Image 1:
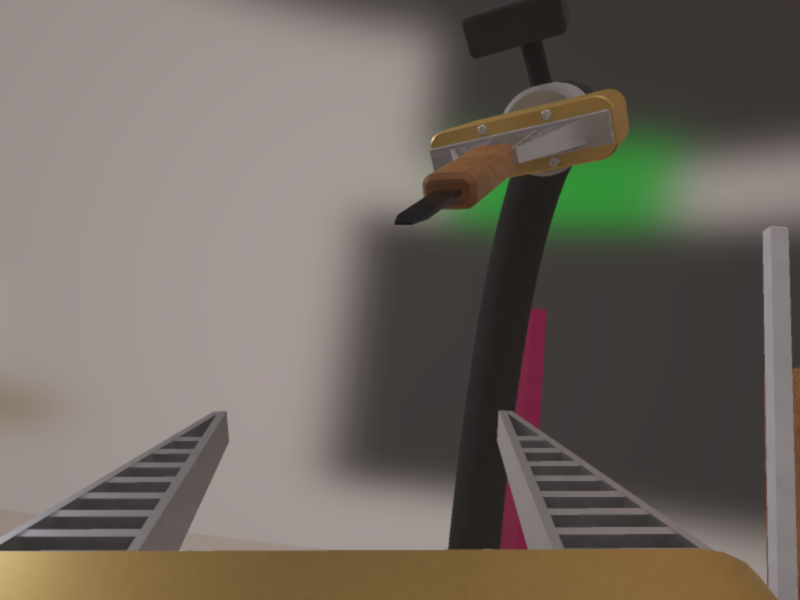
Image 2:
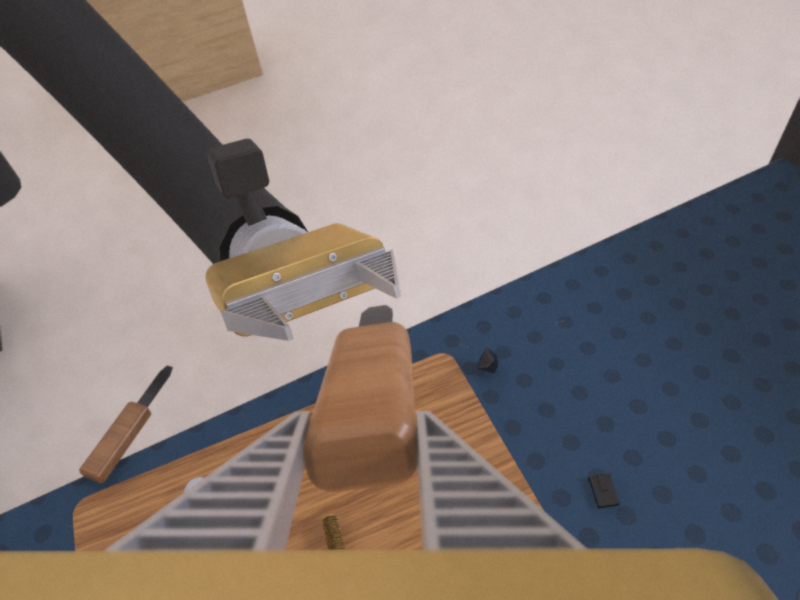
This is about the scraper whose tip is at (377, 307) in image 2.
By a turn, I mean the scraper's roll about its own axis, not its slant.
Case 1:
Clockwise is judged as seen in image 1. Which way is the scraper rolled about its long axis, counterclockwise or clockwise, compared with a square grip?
Clockwise

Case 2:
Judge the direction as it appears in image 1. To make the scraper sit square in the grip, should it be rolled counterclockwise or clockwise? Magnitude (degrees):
Counterclockwise, 9°

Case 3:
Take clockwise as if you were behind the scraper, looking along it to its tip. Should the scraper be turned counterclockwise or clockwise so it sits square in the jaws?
Clockwise

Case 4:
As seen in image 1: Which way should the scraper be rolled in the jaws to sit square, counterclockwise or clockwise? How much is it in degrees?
Counterclockwise, 9°
